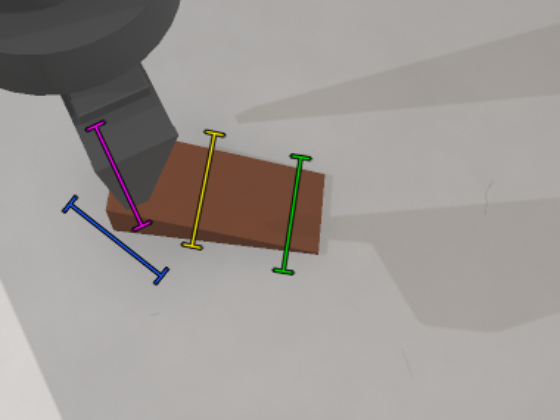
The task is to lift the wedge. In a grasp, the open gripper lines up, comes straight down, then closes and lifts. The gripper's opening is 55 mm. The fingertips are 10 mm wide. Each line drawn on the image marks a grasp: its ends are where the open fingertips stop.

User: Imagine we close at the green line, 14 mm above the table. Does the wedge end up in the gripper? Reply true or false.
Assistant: false
